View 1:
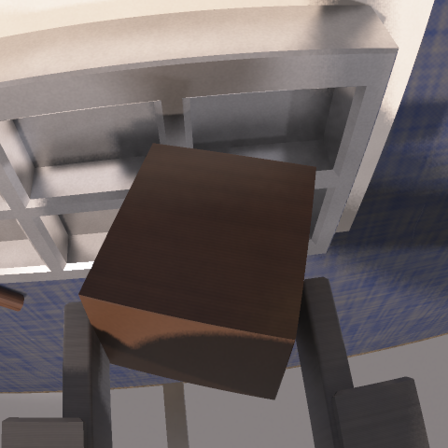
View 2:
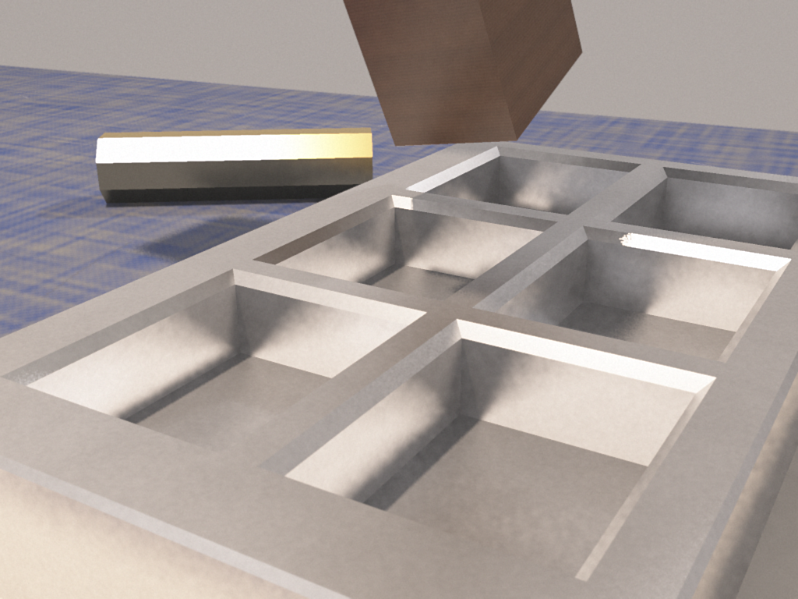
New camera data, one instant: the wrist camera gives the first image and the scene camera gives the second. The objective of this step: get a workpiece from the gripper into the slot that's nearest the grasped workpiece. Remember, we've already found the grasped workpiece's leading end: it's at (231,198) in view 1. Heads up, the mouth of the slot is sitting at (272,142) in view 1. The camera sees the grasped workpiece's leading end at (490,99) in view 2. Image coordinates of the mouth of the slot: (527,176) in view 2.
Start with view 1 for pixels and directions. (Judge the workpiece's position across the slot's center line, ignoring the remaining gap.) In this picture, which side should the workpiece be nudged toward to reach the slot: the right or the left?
It should be nudged toward the right.

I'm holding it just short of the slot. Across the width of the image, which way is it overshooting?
To the left.

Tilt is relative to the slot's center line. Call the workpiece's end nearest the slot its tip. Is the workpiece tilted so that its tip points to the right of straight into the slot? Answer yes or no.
yes

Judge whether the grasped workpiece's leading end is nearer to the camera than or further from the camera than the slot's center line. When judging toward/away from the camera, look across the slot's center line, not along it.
nearer

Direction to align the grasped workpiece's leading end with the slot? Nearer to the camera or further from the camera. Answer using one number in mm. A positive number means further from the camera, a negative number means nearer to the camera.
6.1

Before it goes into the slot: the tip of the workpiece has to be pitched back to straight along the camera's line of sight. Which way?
Toward the lens

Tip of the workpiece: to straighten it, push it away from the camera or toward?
Toward
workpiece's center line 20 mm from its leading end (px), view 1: (214,259)
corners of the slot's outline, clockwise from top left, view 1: (190,103), (358,91), (334,174), (196,187)
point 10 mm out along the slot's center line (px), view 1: (279,169)
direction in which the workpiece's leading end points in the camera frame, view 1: [0.24, -0.69, 0.68]
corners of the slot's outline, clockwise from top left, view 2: (415,188), (500,148), (631,164), (562,211)
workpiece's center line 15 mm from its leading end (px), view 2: (473,36)
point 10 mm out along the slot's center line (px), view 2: (529,135)
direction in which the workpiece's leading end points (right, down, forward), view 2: [0.31, 0.78, 0.54]
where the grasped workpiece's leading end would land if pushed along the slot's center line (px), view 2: (488,188)
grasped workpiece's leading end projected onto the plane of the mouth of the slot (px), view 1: (221,139)

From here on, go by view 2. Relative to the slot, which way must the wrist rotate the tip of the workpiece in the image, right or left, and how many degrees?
Left, 16 degrees

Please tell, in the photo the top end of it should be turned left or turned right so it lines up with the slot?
right

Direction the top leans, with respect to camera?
Toward the camera.

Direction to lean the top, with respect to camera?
Away from the camera.

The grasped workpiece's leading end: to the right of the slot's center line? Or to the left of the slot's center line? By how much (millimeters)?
left, 9.2 mm

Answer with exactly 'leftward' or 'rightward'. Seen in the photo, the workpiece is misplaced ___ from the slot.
leftward
